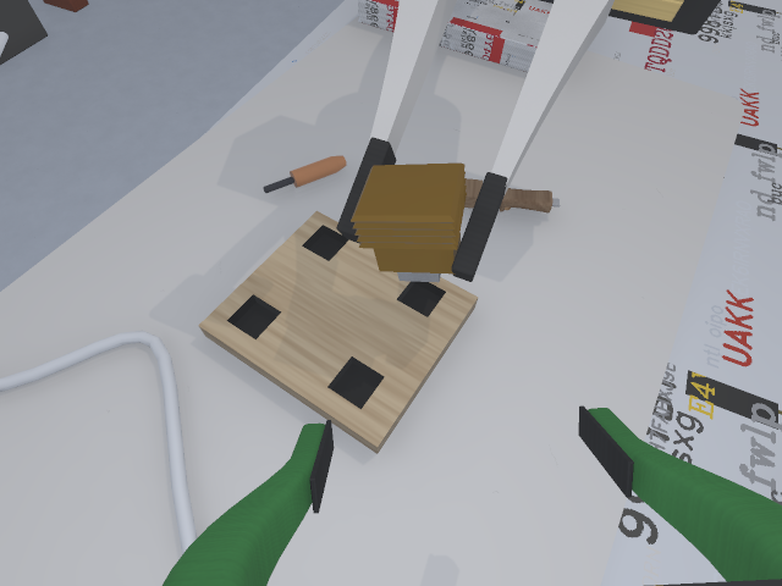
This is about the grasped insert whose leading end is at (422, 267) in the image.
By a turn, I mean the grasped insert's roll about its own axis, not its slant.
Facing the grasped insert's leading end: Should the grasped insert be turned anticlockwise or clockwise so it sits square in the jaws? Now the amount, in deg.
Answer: 11.0° anticlockwise
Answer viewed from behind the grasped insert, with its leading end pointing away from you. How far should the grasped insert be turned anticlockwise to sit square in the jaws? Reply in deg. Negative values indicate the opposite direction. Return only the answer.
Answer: -11.0
